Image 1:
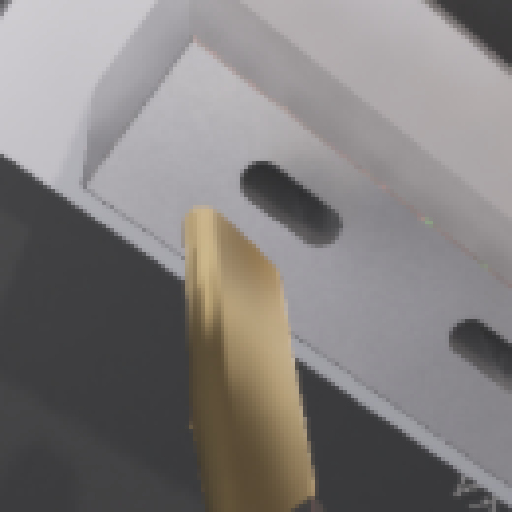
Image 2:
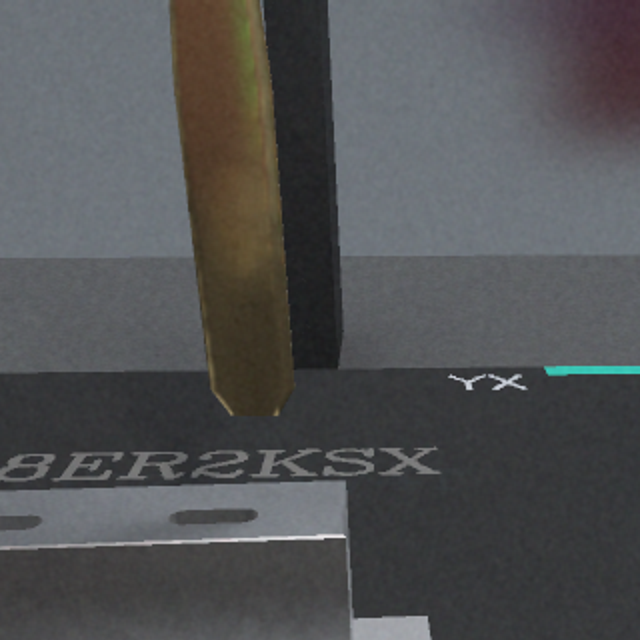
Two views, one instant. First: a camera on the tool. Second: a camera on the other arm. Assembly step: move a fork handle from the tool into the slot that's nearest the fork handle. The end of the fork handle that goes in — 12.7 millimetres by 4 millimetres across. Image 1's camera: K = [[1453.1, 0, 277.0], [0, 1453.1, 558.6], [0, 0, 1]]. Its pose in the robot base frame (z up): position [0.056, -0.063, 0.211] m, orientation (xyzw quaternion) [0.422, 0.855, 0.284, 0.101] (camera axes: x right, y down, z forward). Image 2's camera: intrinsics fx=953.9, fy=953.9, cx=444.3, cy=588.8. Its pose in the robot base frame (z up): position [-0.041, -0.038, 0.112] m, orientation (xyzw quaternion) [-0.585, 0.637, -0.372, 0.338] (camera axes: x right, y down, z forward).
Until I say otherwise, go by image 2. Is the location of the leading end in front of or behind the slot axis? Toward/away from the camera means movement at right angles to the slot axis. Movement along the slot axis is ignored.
Behind
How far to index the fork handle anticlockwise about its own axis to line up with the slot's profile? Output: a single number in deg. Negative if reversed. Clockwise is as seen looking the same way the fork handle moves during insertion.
7.3
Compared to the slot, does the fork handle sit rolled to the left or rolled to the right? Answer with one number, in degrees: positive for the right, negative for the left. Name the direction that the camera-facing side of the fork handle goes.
-7.3
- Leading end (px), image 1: [230, 237]
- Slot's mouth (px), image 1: [291, 204]
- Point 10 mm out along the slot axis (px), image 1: [297, 238]
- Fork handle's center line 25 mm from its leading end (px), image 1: [242, 342]
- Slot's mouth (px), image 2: [213, 516]
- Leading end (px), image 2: [254, 413]
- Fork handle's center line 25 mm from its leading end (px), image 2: [237, 240]
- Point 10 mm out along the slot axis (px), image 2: [205, 456]
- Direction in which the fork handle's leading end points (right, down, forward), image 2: [0.00, 0.87, 0.49]
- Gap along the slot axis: 16 mm
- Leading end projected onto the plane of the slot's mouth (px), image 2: [264, 507]
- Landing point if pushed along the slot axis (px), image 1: [225, 184]
